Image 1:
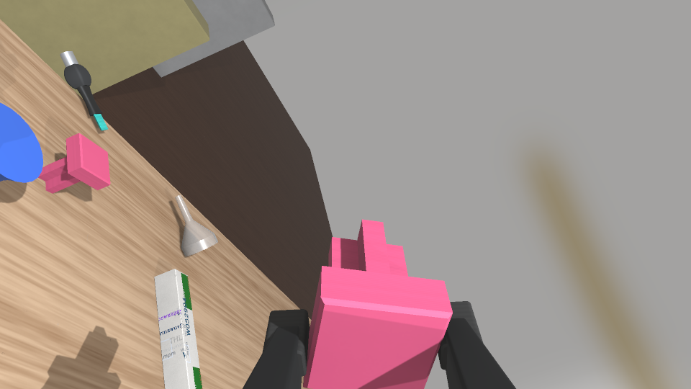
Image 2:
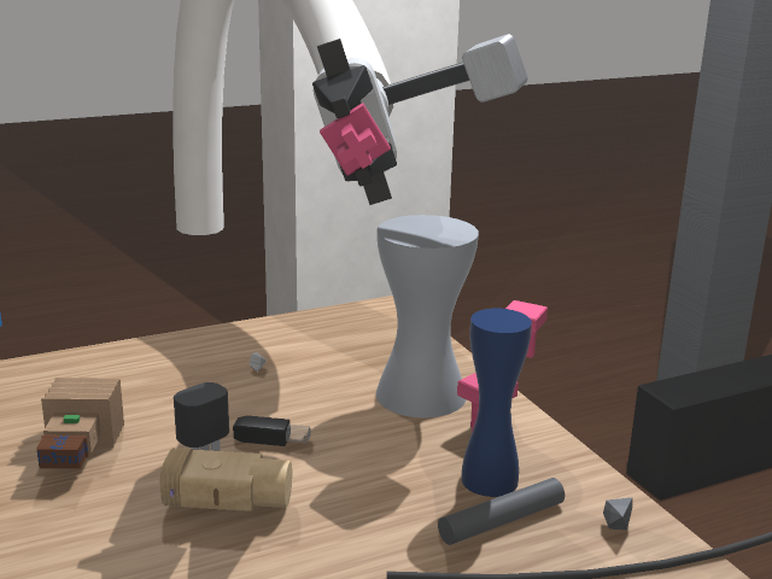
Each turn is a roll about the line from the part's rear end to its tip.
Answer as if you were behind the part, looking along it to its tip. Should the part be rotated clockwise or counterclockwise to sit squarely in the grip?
Counterclockwise
